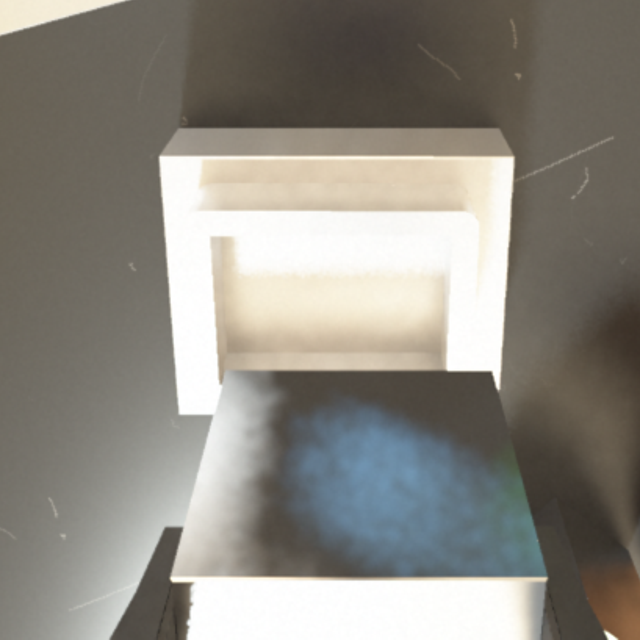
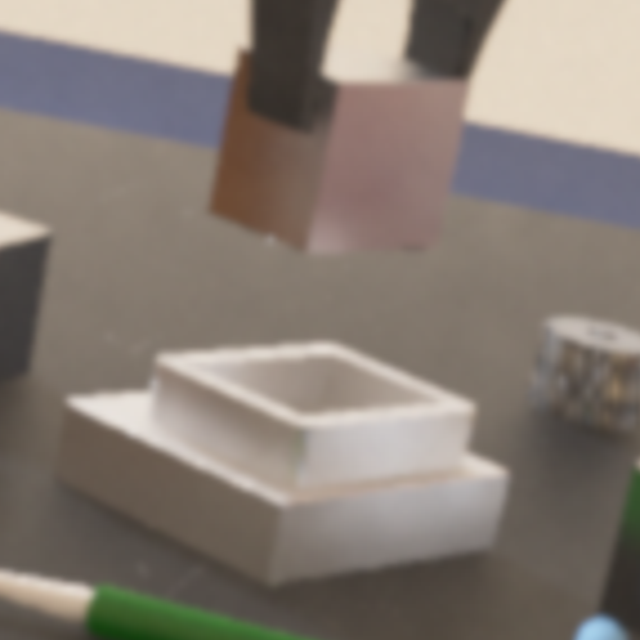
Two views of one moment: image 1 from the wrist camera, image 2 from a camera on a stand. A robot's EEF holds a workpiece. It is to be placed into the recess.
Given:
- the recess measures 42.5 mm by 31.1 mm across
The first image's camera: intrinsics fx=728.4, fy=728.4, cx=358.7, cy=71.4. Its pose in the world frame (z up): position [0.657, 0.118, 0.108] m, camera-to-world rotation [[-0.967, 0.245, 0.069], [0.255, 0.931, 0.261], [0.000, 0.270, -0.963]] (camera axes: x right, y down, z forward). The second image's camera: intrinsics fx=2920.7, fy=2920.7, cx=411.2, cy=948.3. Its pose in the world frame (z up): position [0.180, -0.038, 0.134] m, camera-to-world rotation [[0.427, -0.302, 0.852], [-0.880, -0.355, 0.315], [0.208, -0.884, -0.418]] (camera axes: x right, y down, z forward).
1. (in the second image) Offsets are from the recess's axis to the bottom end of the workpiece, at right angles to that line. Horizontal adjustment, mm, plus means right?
4.7 mm
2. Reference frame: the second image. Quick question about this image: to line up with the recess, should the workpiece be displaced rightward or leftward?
It should be displaced rightward.
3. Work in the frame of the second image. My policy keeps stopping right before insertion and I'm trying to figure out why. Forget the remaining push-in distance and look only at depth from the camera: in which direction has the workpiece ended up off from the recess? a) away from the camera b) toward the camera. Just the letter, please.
b
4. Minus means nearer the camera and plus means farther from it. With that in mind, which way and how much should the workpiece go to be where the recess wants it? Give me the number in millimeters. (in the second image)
+2.5 mm
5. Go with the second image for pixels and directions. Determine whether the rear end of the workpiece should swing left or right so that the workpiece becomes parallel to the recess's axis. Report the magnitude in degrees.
0.0°
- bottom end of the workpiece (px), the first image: (359, 444)
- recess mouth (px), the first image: (331, 313)
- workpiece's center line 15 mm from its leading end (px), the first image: (359, 537)
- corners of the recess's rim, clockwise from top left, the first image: (209, 235), (452, 235), (446, 386), (218, 385)
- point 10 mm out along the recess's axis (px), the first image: (329, 348)
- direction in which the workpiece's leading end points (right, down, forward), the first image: [0.00, -0.27, 0.96]
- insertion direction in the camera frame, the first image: [0.00, -0.27, 0.96]
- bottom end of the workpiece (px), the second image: (323, 231)
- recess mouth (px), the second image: (318, 383)
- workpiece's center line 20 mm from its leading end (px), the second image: (344, 124)
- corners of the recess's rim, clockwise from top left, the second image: (184, 363), (332, 352), (449, 402), (303, 417)
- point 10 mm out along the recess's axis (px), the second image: (328, 332)
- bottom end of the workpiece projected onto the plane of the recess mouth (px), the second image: (293, 381)
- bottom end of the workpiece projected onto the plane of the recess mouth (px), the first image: (359, 322)
